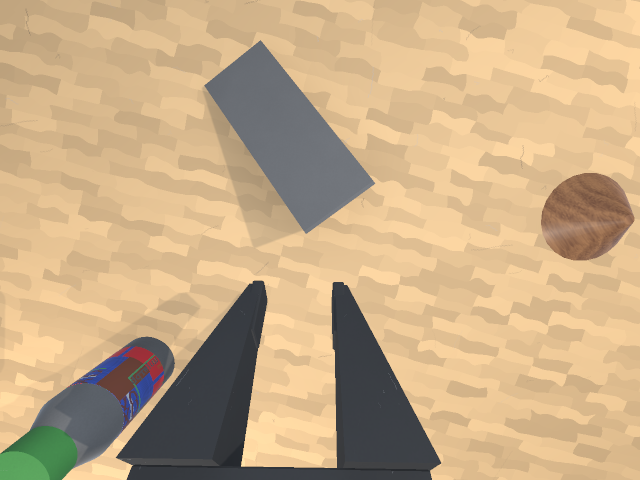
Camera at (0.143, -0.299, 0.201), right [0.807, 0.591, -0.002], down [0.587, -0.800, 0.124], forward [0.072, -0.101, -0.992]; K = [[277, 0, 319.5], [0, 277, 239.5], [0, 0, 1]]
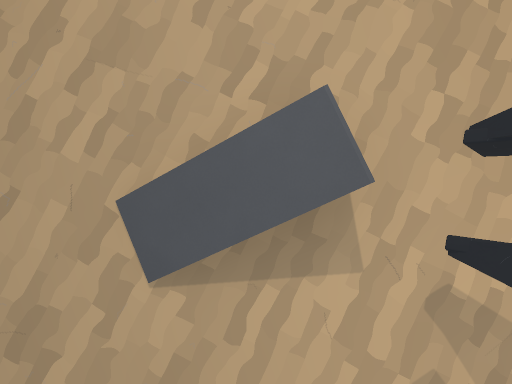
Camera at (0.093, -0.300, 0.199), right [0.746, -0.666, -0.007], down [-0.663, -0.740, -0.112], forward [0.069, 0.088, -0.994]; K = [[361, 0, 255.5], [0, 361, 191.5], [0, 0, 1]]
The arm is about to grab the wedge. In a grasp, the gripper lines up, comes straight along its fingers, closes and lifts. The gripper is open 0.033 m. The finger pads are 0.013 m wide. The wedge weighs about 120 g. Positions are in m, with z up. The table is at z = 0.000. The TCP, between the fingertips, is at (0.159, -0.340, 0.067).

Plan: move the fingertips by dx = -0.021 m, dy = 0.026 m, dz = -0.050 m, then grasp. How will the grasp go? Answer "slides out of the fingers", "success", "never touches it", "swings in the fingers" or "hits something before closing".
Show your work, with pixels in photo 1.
Open fingertips: (276, 219) and (326, 219)
Their height above the table: 0.017 m
Way in: a finger hits the wedge at (327, 216).
Answer: hits something before closing

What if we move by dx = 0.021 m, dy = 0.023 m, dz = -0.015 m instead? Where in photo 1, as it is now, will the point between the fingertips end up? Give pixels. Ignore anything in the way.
(356, 271)

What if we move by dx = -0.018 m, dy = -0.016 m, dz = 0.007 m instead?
(246, 300)

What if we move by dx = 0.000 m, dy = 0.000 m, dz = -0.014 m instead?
(301, 283)

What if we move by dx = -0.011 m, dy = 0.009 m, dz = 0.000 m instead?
(291, 264)

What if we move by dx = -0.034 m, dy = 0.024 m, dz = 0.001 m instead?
(270, 213)

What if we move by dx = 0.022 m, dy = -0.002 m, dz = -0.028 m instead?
(329, 300)

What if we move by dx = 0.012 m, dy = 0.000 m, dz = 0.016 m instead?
(317, 317)

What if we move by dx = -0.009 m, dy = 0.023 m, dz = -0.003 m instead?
(311, 243)
